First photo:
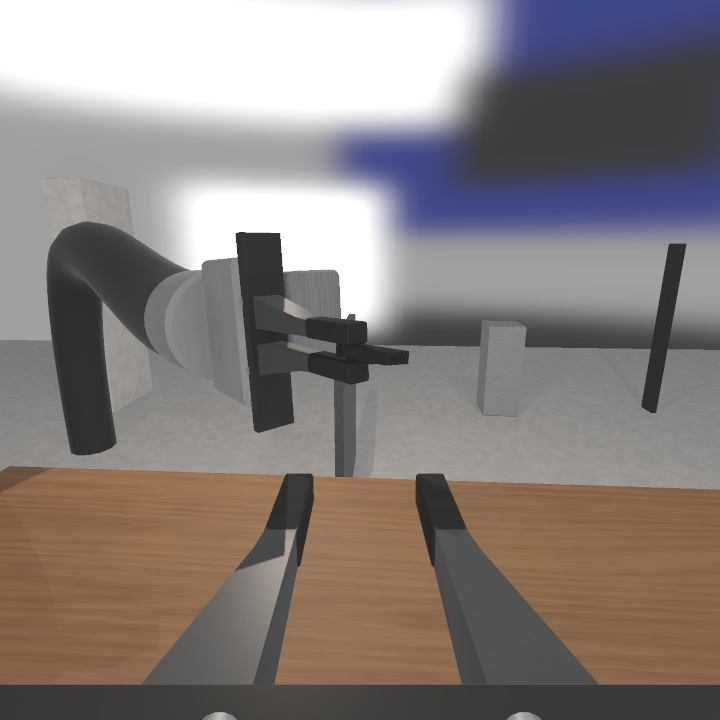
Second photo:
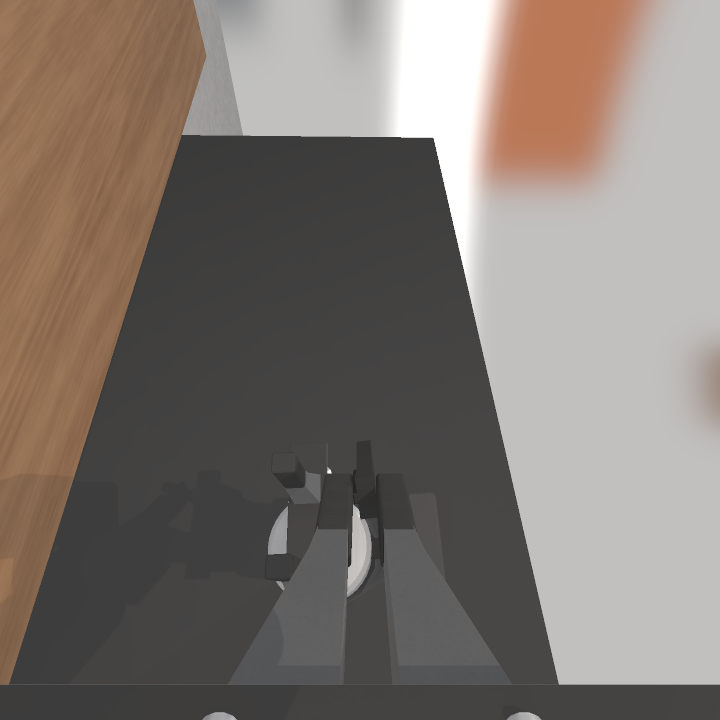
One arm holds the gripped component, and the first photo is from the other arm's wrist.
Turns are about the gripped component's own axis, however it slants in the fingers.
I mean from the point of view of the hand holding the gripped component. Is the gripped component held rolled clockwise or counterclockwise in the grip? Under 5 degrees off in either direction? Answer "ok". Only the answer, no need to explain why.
counterclockwise
